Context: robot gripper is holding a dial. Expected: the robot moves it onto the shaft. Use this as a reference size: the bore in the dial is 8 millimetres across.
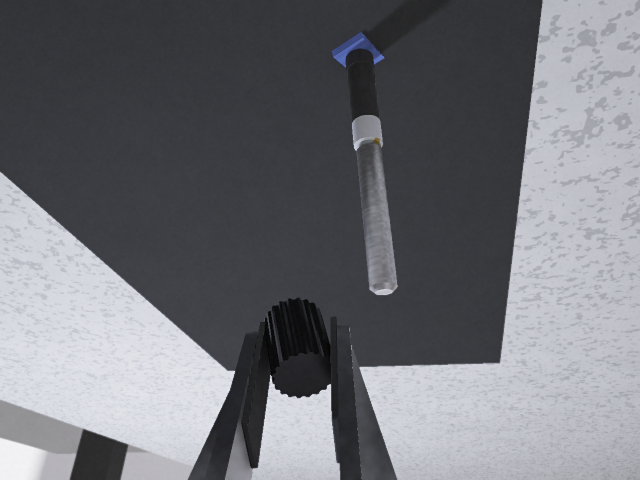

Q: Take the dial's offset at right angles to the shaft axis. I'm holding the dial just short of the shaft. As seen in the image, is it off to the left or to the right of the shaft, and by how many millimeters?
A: To the left, 25.2 mm
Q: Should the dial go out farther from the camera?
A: No
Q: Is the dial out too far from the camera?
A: Yes
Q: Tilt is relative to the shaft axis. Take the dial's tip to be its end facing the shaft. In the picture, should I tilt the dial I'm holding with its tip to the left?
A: No
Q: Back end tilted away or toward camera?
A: toward
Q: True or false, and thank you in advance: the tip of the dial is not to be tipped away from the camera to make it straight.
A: True
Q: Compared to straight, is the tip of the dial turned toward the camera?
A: No
